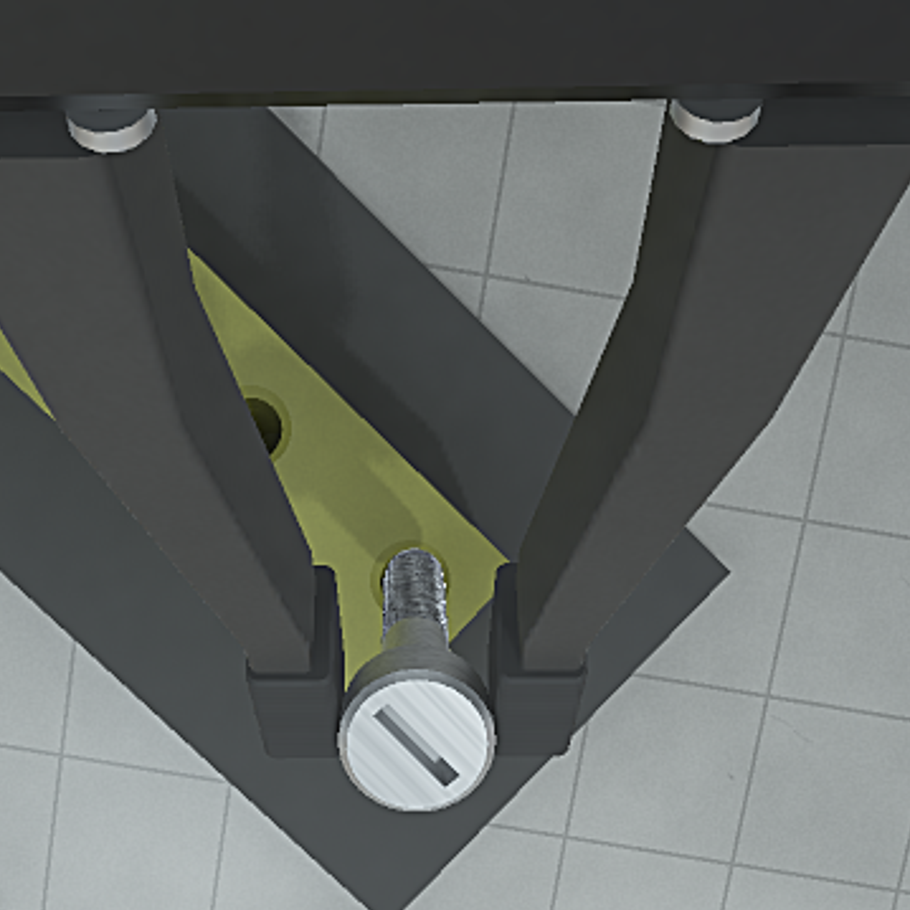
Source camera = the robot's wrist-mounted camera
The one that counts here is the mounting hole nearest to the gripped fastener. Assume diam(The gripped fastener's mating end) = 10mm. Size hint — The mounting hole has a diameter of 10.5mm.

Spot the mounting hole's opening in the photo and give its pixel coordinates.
(410, 581)

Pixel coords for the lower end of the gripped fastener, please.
(414, 576)

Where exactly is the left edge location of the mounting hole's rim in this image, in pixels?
(380, 581)

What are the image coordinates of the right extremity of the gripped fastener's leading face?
(442, 576)

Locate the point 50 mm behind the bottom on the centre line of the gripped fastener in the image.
(416, 692)

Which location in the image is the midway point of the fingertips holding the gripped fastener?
(416, 702)

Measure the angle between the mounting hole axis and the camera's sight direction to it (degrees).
2°

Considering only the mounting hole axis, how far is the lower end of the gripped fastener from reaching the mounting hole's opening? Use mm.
Unclear from nearly end-on: roughly 0 to 23 mm. A look from the side would help.

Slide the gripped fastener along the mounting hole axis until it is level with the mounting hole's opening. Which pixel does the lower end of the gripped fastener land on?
(414, 578)

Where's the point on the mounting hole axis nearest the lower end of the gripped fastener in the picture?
(410, 578)

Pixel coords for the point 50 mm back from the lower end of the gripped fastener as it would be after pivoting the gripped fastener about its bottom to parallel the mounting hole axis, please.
(415, 559)

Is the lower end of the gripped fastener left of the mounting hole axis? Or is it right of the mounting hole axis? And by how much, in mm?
right, 1 mm

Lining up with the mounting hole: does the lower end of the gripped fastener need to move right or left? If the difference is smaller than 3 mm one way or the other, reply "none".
none

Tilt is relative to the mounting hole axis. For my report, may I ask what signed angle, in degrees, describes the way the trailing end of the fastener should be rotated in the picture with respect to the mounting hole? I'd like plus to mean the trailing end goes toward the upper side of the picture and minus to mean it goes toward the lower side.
+20°
